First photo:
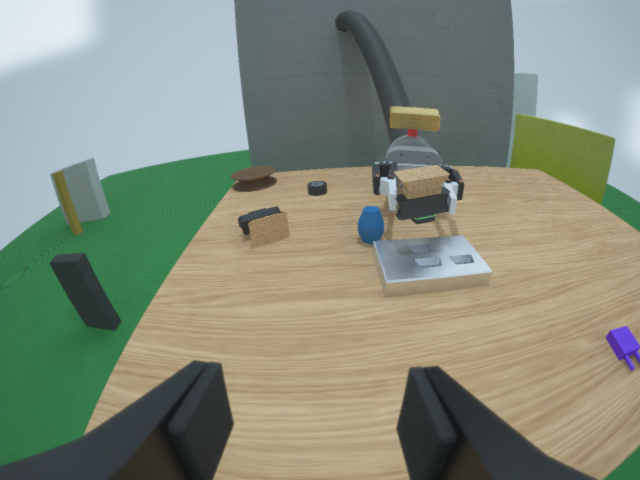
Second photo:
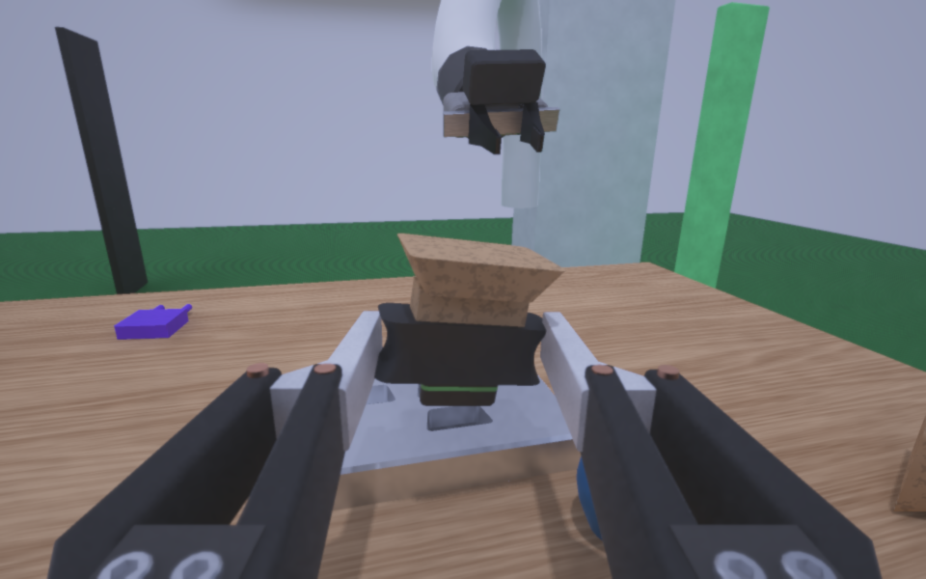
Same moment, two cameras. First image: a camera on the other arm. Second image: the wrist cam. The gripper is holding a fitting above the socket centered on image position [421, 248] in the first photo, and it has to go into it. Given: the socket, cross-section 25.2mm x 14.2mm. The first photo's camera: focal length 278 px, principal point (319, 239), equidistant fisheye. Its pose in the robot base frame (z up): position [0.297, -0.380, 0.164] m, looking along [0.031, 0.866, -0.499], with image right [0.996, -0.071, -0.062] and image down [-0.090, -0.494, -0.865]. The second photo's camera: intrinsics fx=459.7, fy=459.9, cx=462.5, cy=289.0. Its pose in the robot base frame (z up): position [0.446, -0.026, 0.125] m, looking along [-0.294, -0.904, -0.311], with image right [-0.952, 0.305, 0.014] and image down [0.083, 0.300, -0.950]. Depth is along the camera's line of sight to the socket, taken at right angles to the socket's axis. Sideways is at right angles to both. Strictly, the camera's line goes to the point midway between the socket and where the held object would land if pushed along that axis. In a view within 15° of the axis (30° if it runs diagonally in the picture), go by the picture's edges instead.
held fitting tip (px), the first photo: (423, 219)
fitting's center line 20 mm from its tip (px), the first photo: (422, 201)
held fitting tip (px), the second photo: (453, 395)
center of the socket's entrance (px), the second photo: (457, 416)
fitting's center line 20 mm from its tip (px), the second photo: (463, 339)
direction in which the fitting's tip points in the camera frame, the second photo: [-0.15, 0.95, 0.27]
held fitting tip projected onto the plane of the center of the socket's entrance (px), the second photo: (453, 449)
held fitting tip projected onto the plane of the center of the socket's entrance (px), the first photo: (421, 238)

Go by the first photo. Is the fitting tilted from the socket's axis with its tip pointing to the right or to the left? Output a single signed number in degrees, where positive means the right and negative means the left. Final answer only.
7.7

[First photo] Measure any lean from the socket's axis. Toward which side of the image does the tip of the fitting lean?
Right

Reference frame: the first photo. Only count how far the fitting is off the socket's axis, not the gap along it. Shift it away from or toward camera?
Toward

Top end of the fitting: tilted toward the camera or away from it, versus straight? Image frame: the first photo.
Toward

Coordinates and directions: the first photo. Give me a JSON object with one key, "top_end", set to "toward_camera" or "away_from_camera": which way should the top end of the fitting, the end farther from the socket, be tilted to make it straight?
{"top_end": "away_from_camera"}

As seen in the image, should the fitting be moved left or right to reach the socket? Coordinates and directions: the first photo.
Right

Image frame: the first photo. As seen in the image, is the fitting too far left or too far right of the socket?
Too far left

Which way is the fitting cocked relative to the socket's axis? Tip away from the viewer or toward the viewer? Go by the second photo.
toward
